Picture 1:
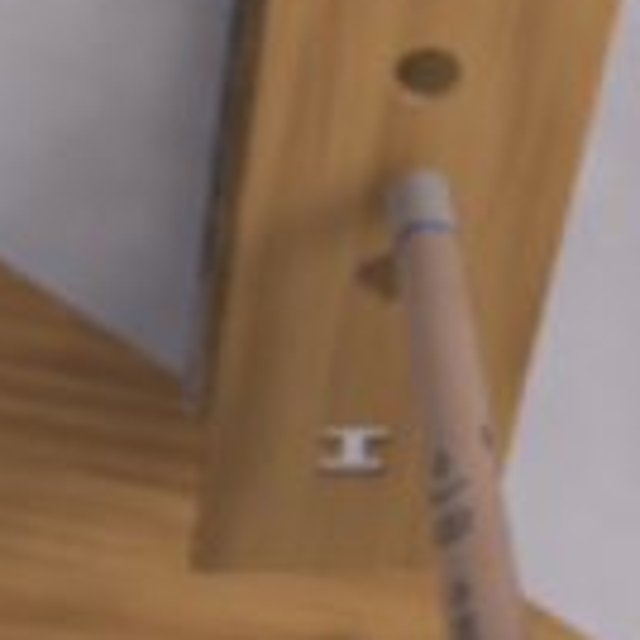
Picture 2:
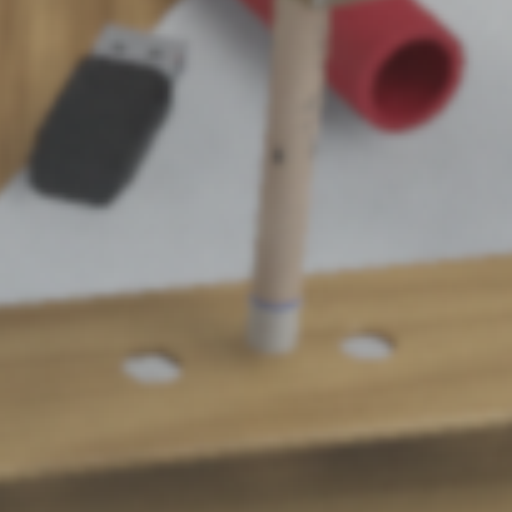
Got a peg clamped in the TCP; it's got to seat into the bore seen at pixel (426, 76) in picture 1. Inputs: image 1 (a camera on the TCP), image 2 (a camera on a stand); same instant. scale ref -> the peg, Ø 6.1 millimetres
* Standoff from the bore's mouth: 2.4 mm
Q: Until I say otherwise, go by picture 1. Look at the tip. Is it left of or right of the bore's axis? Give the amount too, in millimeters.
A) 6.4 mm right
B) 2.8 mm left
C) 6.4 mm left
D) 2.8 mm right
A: B
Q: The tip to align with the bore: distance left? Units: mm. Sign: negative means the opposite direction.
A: -2.8
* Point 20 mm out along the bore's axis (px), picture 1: (457, 246)
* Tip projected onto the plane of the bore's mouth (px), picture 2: (269, 355)
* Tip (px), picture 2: (270, 339)
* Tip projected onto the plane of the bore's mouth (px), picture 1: (414, 174)
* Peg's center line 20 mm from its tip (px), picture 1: (446, 375)
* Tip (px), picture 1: (417, 192)
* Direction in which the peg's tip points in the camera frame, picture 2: [-0.08, 0.84, 0.54]
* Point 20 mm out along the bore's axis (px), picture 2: (382, 201)
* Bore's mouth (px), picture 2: (367, 341)
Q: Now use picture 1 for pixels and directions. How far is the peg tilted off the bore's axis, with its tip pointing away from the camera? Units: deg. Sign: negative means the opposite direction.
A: 0
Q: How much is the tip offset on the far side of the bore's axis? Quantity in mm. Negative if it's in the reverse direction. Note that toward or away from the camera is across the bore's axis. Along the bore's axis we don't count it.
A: 12.4
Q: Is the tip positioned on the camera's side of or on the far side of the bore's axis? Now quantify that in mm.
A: 12.4 mm to the far side
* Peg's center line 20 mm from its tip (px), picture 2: (284, 197)
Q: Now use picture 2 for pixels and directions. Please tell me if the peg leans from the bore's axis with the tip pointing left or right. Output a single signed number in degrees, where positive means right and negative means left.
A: 0
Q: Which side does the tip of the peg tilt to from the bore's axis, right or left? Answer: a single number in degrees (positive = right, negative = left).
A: 0
